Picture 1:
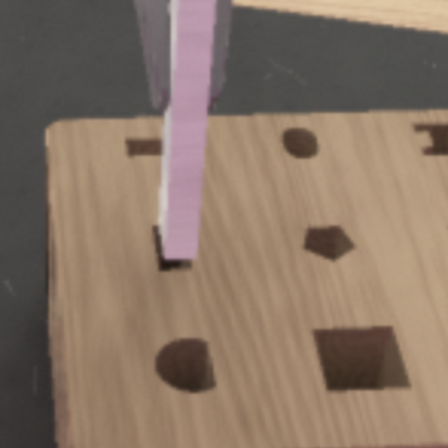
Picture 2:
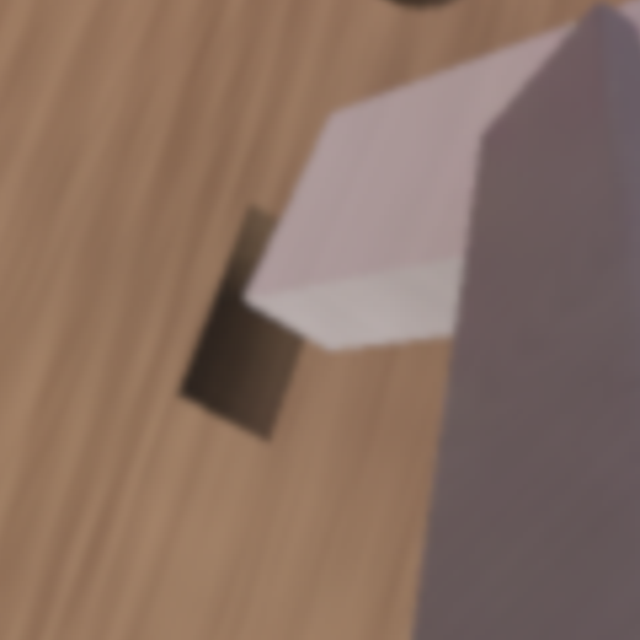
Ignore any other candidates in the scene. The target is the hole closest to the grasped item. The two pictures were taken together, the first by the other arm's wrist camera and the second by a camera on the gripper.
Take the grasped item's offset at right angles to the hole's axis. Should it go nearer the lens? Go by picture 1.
No

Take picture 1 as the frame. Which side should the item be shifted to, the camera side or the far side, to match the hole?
The far side, 6 mm.

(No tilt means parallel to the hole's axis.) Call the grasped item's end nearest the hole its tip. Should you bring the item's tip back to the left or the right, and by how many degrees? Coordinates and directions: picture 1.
The left, 2°

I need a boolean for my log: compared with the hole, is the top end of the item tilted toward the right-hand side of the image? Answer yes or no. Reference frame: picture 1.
no

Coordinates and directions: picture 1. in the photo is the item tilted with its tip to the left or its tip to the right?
right

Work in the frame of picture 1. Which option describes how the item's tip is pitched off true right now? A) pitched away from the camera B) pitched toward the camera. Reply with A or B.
B

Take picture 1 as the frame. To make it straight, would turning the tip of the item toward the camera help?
No

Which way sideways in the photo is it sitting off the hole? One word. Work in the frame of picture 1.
right

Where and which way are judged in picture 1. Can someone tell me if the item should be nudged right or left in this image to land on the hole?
It should be nudged left.

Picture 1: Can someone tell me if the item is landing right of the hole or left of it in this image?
It's landing right of it.
